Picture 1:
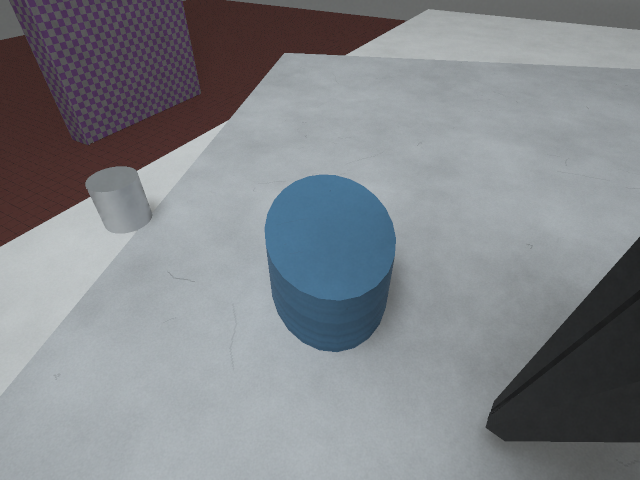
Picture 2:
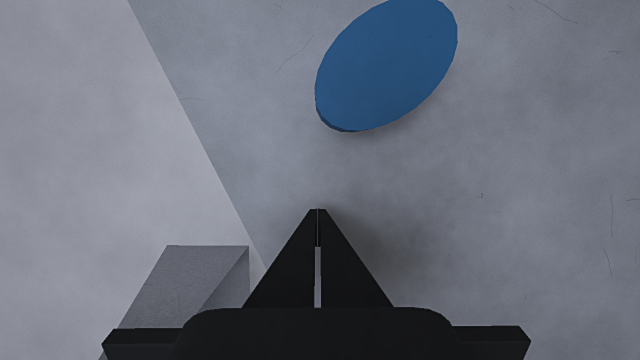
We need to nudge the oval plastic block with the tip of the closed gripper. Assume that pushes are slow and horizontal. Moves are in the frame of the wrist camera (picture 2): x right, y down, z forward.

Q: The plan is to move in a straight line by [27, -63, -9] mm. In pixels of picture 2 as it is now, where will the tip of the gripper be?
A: [362, 108]

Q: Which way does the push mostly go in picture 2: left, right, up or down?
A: up

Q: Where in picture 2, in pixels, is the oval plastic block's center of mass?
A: [378, 73]

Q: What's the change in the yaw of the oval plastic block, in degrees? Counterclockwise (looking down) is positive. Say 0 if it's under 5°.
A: 0

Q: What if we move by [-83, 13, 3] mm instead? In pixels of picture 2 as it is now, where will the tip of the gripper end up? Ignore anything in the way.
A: [189, 231]
